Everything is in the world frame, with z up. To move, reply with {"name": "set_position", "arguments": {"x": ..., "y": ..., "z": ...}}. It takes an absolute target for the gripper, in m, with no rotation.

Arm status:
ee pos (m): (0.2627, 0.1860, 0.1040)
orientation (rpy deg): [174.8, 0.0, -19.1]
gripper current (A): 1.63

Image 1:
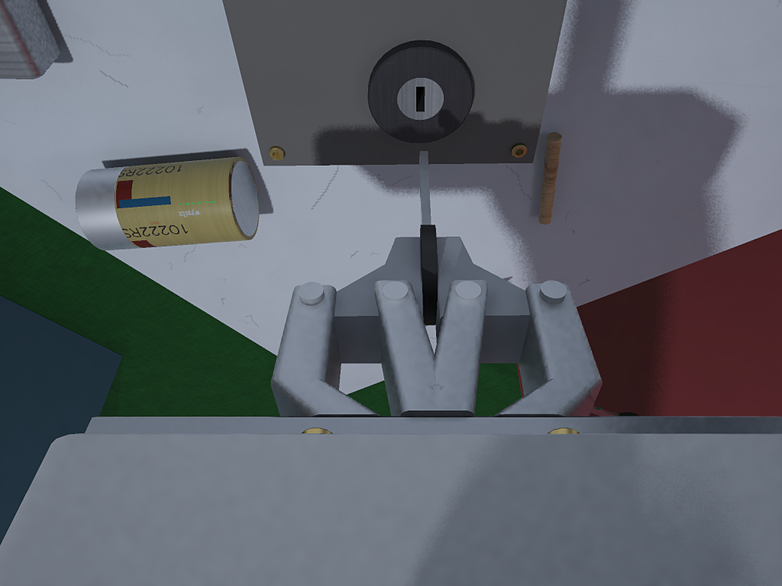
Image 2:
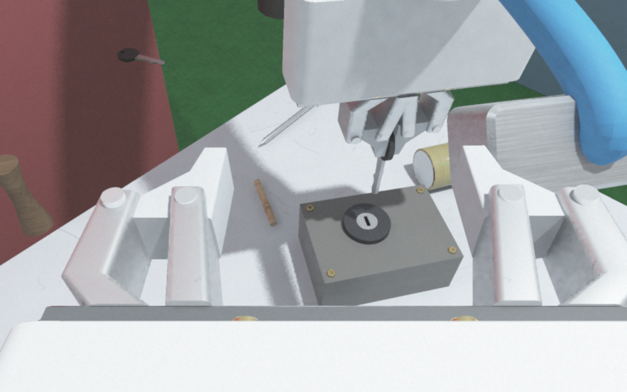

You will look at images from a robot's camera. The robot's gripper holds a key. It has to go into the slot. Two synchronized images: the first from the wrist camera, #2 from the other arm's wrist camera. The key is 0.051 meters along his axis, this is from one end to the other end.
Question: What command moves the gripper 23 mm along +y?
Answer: {"name": "set_position", "arguments": {"x": 0.2627, "y": 0.2090, "z": 0.1040}}
